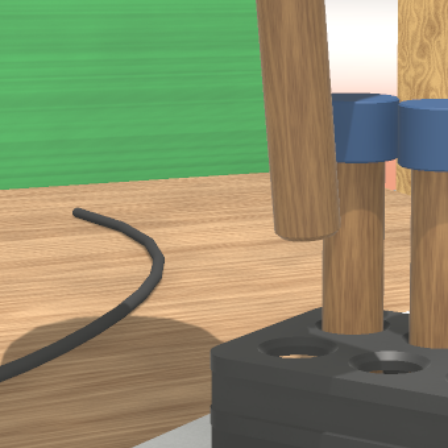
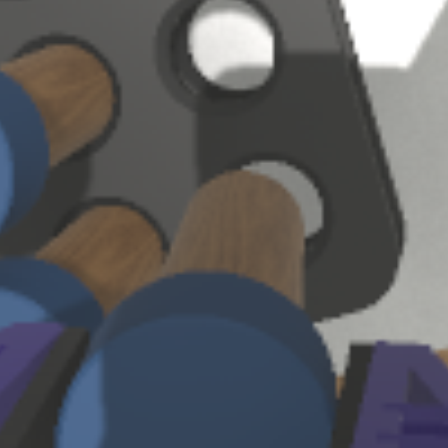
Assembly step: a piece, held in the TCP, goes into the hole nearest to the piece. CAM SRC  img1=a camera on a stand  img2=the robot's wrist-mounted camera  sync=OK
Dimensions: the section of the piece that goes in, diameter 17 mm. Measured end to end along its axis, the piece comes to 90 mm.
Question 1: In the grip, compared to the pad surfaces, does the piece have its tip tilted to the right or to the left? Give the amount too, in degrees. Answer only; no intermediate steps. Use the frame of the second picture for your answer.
Left, 6°

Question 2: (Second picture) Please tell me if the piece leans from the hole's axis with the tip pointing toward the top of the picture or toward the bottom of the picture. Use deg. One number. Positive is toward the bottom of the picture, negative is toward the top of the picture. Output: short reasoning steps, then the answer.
Tip at (244, 228)
50 mm back along its center line: (223, 326)
If it were straight, that would be at (171, 330)
The difference has a component of 4.0 px toward the top of the picture
At about 8.8 px/mm, that's 4.0 / 8.8 = 0.5 mm
Its back end leans asin(0.5 / 50) = 1° that way, so its tip points toward the bottom of the picture
Final answer: 1

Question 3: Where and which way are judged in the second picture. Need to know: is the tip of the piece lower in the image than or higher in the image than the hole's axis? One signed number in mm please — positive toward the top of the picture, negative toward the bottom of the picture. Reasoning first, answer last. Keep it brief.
Tip at (244, 228), hole at (268, 216)
Gap along the axis ≈ 30.9 mm
Pushed straight in, it lands at (274, 185)
Its miss has a component of 31.1 px toward the top of the picture
Scale that way ≈ 6.14 px/mm
Offset = 31.1 / 6.14 = 5.1 mm
Final answer: 5.1

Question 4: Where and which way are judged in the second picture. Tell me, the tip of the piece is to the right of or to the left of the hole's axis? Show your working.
Tip at (244, 228), hole at (268, 216)
Gap along the axis ≈ 30.9 mm
Pushed straight in, it lands at (274, 185)
Its miss has a component of 7.7 px to the right
Scale that way ≈ 6.18 px/mm
Offset = 7.7 / 6.18 = 1.2 mm
Final answer: Right
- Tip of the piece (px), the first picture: (308, 234)
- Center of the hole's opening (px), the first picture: (298, 347)
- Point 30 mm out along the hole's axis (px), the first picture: (298, 233)
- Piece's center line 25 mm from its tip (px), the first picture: (300, 138)
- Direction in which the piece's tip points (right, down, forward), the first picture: [0.06, 0.98, 0.21]
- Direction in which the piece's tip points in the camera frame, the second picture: [-0.10, -0.22, 0.97]
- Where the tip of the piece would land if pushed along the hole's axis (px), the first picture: (307, 351)
